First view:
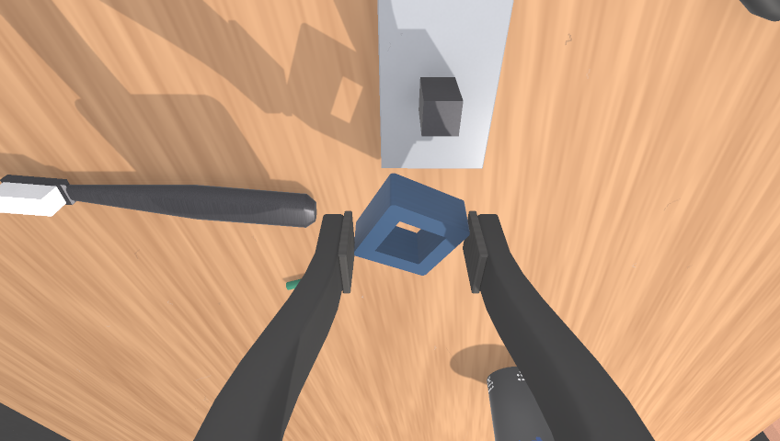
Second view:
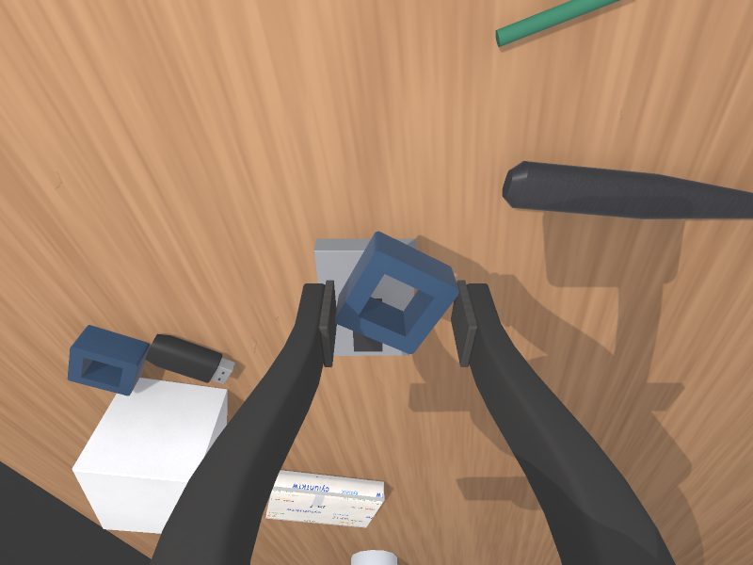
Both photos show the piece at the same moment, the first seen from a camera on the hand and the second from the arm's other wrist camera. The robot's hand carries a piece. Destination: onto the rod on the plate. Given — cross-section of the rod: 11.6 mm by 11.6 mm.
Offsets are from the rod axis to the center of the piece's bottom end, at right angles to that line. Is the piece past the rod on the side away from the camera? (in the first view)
Yes
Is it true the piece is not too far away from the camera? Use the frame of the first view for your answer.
No
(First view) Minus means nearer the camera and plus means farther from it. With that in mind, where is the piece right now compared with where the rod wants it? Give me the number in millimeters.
+32 mm
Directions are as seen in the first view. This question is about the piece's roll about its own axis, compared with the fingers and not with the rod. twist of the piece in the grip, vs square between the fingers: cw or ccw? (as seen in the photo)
cw
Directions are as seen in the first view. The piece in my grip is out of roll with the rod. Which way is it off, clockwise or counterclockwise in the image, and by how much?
Clockwise, by 28°.
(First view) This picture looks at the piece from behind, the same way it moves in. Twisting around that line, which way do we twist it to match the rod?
Counterclockwise.
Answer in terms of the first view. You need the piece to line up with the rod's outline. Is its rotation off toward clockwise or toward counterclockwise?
It's off toward clockwise.
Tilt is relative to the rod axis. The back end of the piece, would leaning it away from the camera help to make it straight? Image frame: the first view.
No
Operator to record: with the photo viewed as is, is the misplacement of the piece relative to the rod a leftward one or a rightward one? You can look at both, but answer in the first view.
Leftward
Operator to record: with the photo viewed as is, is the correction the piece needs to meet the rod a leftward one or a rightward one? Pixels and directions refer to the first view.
Rightward
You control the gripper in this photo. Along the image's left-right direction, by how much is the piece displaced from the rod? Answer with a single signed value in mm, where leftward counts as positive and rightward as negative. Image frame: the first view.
+14 mm
